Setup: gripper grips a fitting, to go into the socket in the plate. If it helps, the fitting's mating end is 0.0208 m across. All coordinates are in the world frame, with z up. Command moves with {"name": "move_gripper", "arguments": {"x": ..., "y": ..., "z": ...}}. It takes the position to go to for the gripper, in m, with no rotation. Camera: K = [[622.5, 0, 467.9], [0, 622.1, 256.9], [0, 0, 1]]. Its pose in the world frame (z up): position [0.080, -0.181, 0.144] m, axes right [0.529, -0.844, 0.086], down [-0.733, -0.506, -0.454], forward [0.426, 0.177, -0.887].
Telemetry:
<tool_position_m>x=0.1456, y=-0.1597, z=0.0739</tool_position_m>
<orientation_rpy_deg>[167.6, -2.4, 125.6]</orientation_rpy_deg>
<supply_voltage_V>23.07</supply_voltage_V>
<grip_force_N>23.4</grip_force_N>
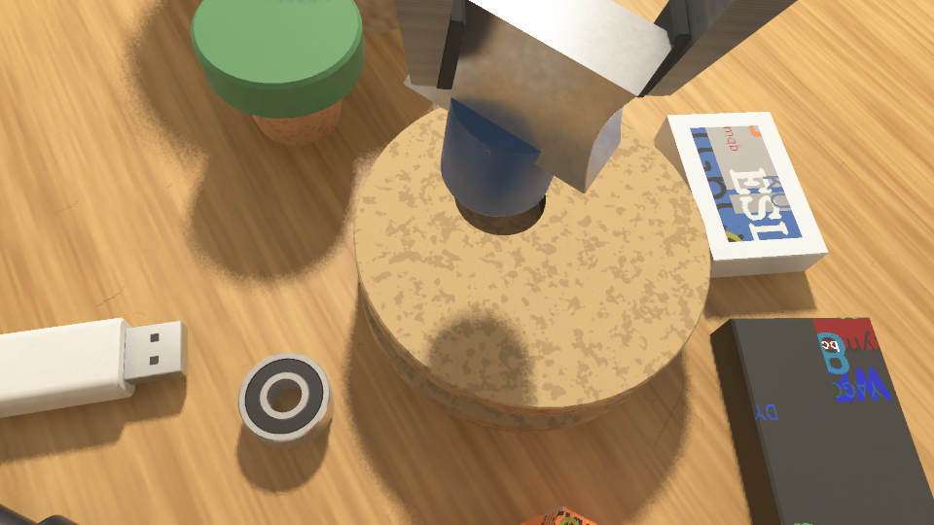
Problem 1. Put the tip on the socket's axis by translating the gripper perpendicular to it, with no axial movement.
{"name": "move_gripper", "arguments": {"x": 0.1573, "y": -0.1577, "z": 0.0739}}
